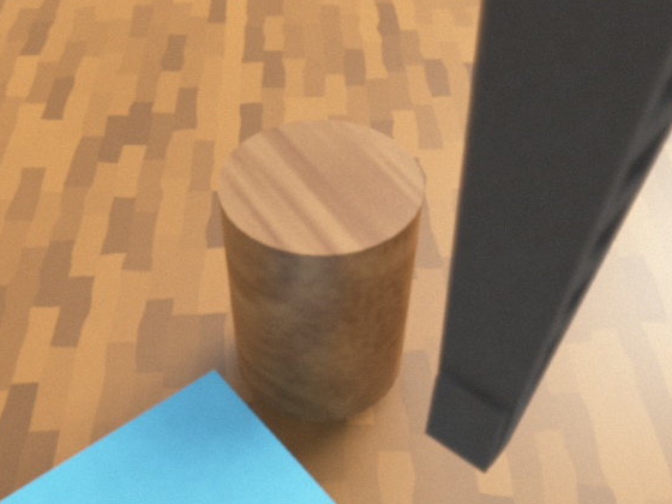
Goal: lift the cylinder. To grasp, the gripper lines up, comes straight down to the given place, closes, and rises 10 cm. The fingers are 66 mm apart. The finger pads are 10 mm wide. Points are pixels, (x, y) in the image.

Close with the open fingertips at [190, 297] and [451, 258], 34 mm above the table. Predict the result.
It's held firmly, and lifts cleanly.
